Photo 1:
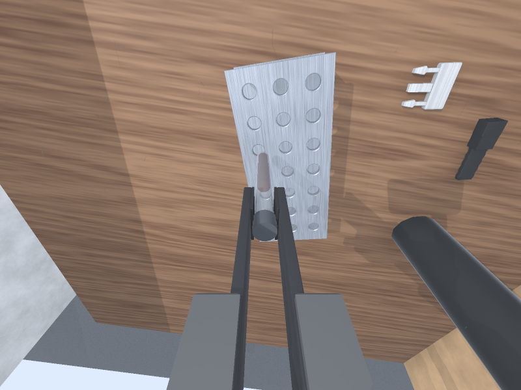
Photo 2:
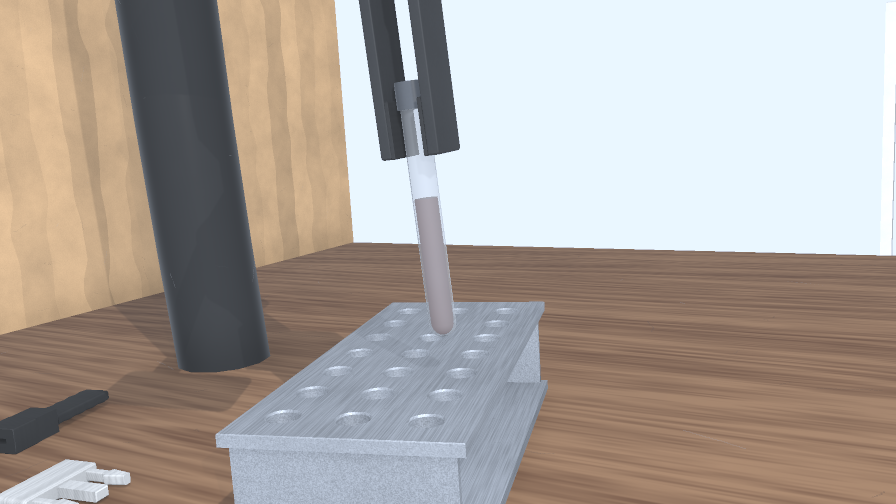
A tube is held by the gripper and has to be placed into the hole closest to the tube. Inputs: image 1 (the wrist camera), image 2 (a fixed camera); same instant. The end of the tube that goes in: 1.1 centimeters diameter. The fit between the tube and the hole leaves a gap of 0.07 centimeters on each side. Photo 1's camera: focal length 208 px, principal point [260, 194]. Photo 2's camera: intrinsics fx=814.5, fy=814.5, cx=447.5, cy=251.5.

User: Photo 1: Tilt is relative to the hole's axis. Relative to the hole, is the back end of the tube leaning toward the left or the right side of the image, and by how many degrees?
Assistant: Toward the right side, 4 degrees

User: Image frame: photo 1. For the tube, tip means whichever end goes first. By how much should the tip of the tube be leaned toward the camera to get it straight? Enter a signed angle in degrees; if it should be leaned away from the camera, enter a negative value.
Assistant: 2°

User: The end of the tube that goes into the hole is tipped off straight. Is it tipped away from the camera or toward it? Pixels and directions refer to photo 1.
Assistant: away

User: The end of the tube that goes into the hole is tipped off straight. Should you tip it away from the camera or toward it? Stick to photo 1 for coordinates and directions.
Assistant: toward

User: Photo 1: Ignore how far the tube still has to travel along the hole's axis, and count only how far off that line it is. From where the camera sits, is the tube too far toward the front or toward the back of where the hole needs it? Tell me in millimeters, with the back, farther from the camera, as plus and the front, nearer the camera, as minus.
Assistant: -3.3 mm

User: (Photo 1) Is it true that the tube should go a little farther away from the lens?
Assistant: Yes

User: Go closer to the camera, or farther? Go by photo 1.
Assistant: Farther.

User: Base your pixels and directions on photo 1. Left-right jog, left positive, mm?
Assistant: 4.9 mm
